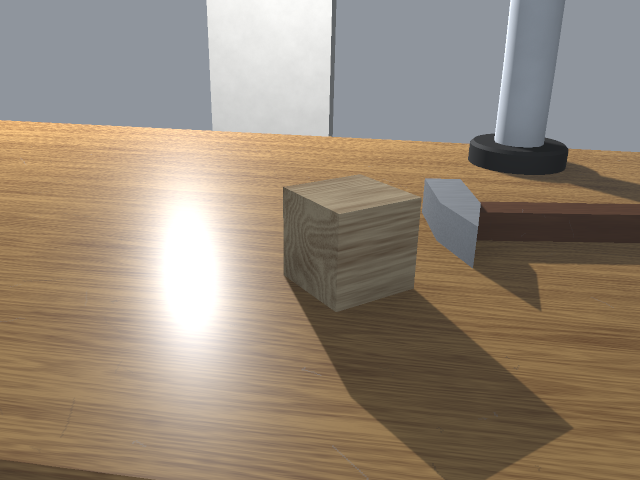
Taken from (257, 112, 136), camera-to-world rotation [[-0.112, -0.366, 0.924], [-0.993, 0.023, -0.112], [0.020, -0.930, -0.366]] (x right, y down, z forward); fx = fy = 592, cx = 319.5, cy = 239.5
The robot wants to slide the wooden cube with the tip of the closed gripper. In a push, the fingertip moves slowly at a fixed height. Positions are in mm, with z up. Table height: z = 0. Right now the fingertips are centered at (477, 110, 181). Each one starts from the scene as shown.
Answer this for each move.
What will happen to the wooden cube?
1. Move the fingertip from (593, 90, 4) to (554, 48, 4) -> It slides, and turns clockwise by about 35° (seen from above).
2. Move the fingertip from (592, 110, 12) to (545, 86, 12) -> It slides, and turns counterclockwise by about 20° (seen from above).
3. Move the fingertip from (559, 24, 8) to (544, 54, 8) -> It slides along with almost no turn.
